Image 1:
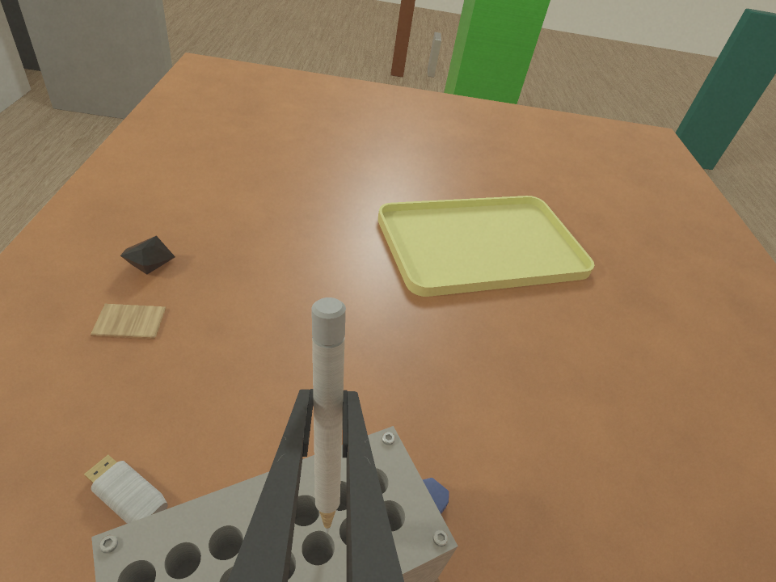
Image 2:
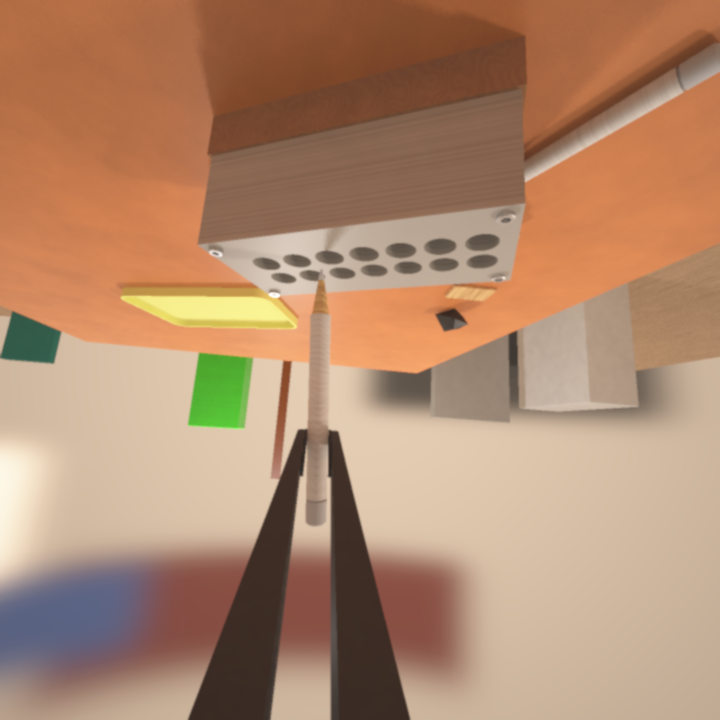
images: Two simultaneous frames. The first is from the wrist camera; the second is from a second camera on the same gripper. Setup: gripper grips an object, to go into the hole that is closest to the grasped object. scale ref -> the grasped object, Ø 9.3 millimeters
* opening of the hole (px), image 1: [318, 547]
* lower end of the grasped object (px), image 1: [327, 532]
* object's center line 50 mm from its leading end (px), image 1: [327, 453]
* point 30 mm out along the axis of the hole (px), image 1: [322, 516]
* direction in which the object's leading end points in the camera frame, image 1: [-0.07, 0.81, 0.58]
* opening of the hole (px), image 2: [329, 257]
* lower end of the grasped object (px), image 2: [321, 269]
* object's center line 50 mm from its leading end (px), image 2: [319, 379]
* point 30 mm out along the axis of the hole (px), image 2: [324, 322]
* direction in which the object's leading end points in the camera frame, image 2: [0.02, -1.00, 0.04]
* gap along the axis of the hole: 3.5 mm
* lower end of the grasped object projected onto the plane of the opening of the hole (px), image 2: [322, 261]
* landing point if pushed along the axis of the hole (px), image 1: [326, 535]
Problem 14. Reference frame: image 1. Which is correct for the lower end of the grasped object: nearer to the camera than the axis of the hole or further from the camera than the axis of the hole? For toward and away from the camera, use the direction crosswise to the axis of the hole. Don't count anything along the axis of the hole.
further
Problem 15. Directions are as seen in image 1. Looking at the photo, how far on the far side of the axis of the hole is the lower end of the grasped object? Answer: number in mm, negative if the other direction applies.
4.9
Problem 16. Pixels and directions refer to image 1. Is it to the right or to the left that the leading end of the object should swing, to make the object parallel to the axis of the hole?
left
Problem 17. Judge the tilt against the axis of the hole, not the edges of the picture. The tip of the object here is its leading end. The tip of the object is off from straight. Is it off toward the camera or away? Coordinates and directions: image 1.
toward
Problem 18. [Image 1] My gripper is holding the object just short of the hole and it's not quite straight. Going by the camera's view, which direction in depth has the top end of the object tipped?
Away from the camera
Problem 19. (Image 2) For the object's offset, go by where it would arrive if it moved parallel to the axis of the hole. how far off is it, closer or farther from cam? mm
farther, 4.7 mm
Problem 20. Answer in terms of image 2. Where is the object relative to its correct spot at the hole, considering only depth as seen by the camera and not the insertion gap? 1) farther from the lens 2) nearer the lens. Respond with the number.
1
